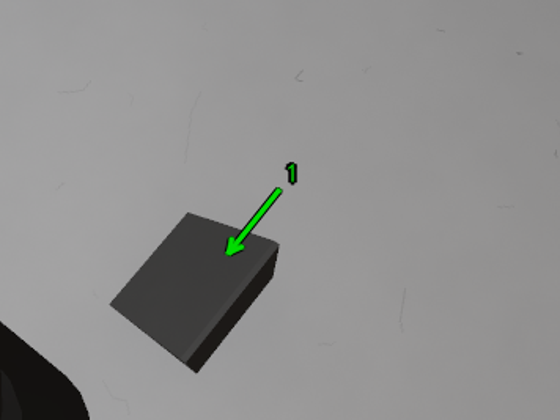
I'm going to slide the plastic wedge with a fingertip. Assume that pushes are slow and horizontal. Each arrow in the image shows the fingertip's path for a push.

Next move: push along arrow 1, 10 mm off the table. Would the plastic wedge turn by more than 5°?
No.
